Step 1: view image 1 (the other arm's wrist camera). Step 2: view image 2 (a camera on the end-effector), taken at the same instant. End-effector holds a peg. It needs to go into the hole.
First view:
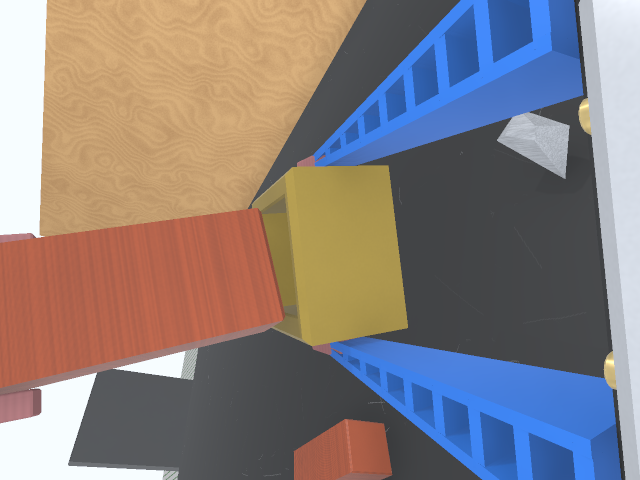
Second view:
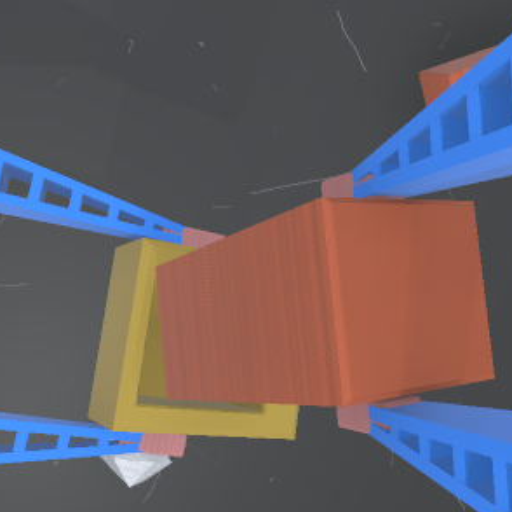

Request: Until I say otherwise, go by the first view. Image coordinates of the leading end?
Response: [264, 274]
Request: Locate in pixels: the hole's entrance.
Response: [275, 258]
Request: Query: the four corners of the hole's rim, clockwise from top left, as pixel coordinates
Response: [258, 214], [284, 196], [297, 316], [268, 308]
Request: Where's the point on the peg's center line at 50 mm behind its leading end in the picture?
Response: [105, 305]
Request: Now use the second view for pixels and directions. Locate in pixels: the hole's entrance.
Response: [212, 343]
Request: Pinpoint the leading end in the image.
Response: [221, 327]
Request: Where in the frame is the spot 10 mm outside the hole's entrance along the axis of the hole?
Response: [225, 344]
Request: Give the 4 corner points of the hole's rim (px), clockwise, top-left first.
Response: [158, 270], [279, 290], [263, 412], [137, 404]
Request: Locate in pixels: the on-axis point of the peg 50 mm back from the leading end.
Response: [306, 312]
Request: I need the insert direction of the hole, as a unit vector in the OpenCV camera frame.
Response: [-0.56, 0.05, 0.82]
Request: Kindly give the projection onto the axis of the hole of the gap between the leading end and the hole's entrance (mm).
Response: 4 mm
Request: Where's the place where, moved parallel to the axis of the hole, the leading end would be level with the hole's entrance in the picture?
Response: [216, 326]
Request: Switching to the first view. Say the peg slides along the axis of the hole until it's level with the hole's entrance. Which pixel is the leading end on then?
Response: [276, 273]
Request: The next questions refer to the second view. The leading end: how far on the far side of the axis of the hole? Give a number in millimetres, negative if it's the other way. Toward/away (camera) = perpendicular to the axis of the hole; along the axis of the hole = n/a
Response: 1
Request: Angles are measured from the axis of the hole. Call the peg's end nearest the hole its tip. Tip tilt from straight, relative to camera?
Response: 2° toward the camera.
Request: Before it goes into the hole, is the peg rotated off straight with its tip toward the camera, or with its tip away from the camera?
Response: It's rotated with its tip toward the camera.
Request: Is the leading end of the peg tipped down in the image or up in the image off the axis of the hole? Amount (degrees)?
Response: Down, 4°
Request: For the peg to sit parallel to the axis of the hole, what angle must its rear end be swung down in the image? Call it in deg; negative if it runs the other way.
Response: 4
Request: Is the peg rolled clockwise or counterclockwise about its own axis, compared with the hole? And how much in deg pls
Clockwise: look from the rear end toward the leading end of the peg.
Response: Counterclockwise, 13°
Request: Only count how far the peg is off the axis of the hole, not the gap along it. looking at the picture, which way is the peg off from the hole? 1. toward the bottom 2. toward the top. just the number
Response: 2
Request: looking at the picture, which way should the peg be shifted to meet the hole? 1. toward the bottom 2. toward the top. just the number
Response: 1
